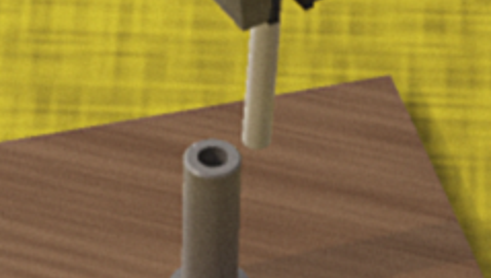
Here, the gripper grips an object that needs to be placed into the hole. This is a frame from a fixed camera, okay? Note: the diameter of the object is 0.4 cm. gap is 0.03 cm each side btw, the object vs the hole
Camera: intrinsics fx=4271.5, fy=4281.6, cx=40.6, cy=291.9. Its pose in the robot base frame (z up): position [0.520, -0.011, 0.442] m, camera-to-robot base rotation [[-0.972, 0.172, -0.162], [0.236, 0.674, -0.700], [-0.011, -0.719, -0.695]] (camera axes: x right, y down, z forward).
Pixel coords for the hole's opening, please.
(212, 156)

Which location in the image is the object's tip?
(256, 139)

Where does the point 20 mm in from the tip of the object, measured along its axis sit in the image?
(265, 34)

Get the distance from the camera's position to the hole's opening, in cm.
61.2 cm

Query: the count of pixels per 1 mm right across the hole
7.0

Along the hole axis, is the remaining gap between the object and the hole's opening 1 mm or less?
no

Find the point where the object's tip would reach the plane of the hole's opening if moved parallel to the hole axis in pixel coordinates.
(254, 198)

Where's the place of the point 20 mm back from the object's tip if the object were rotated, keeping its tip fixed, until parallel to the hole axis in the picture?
(260, 30)

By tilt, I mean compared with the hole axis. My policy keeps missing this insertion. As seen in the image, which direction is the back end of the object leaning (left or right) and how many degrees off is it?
Right, 2 degrees

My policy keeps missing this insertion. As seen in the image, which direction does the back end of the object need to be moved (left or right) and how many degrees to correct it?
Left, 2 degrees

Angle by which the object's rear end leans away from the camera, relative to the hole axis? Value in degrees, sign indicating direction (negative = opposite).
-2

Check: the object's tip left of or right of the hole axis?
right

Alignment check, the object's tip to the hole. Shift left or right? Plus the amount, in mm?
left, 6.1 mm

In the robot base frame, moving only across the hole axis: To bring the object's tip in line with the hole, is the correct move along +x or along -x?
+x

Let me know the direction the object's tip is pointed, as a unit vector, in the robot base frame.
[0.02, -0.05, -1.00]

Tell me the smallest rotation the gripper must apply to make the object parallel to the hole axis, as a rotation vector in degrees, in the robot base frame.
[3, 1, 0]

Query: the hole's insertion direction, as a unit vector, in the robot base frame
[0.00, 0.00, -1.00]

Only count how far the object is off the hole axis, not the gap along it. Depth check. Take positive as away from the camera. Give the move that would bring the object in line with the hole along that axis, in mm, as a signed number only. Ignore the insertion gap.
+8.5

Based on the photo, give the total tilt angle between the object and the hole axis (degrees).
3°
